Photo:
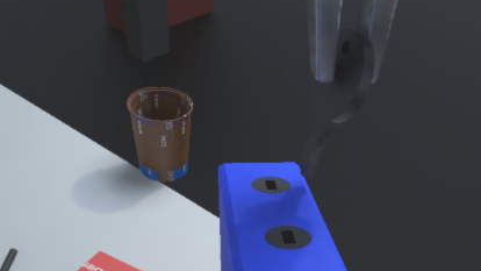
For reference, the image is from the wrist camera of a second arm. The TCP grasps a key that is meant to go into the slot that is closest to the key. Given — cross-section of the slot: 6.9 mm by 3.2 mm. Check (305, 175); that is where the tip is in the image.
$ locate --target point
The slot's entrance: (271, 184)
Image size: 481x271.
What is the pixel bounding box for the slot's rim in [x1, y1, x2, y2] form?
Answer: [264, 180, 277, 189]

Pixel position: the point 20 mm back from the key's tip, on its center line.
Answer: (327, 114)

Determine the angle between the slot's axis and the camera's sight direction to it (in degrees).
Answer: 65

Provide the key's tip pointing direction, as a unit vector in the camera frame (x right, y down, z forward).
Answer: [-0.34, 0.86, 0.38]

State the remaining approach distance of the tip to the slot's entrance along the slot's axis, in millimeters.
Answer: 3.0 mm

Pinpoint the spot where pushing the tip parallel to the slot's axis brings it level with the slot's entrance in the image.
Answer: (304, 184)

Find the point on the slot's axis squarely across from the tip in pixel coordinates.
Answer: (271, 175)

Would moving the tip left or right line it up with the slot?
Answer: left

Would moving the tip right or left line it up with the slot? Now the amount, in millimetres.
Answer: 10.4 mm left

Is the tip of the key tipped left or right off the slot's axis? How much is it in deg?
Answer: 16° left

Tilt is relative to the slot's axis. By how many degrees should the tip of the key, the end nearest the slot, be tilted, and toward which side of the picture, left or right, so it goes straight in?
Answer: 16° to the right

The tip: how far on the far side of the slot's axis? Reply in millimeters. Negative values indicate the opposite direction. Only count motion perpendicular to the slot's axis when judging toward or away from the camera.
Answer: +1.6

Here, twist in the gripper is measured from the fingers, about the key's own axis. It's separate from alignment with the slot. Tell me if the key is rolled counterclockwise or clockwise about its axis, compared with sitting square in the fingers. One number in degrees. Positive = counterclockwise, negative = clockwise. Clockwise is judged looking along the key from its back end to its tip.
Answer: +16

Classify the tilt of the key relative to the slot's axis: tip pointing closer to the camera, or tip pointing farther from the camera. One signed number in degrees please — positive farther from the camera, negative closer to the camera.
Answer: -7

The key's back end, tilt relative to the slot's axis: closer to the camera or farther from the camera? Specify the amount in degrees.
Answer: 7° farther

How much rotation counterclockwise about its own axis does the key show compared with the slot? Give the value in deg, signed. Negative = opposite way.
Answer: +15

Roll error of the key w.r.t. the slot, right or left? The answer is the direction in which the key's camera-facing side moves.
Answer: right
